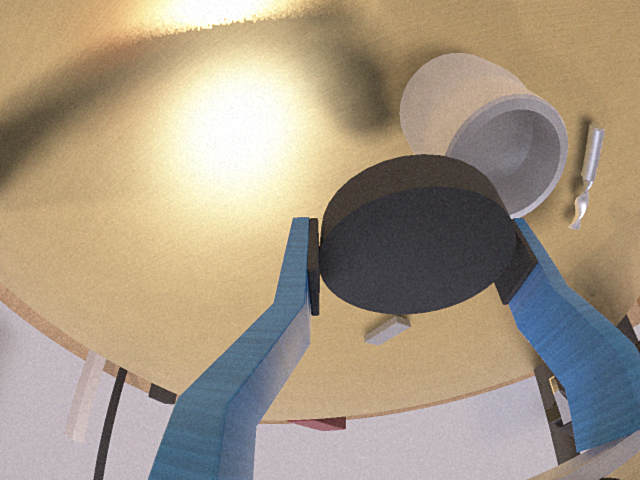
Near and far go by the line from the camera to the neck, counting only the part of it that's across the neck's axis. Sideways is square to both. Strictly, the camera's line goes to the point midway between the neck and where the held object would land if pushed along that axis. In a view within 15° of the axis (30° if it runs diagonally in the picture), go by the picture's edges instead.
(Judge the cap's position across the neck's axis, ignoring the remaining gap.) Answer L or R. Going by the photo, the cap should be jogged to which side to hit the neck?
R
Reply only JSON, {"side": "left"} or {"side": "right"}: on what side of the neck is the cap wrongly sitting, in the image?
{"side": "left"}
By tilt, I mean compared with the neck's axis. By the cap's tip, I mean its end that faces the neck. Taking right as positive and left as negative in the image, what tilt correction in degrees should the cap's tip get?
-5.2°
